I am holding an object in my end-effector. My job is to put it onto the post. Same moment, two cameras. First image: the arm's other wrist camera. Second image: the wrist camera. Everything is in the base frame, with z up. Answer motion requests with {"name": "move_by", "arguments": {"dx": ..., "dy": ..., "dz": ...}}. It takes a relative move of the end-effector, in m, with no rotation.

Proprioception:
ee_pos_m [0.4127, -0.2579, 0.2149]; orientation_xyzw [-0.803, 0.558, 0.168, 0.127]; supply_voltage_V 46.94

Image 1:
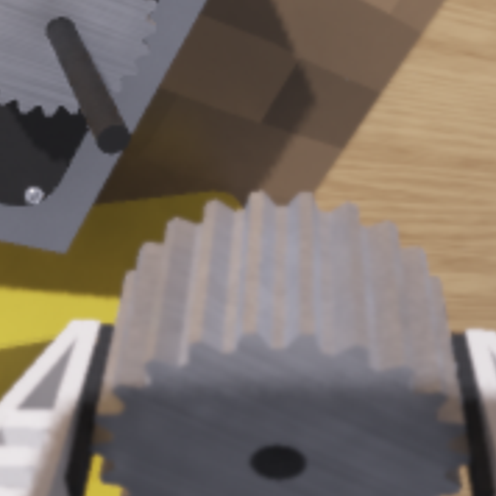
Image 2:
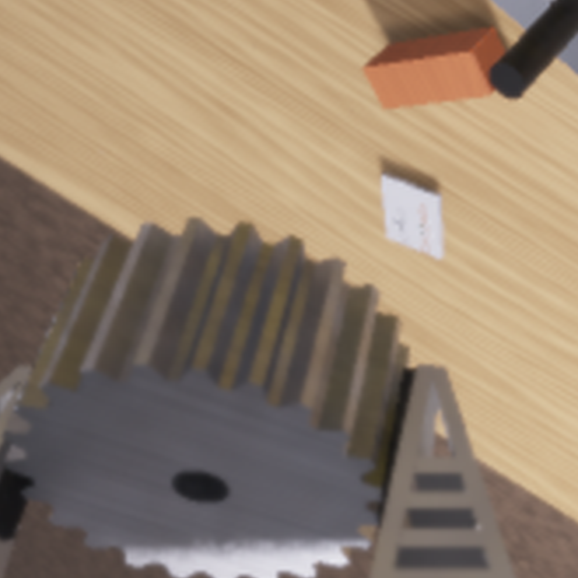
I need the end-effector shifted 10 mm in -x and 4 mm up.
{"name": "move_by", "arguments": {"dx": -0.0100, "dy": 0.0000, "dz": 0.0040}}
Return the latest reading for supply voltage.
46.94 V
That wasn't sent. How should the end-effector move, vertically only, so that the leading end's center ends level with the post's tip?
{"name": "move_by", "arguments": {"dx": 0.0000, "dy": 0.0000, "dz": -0.0523}}
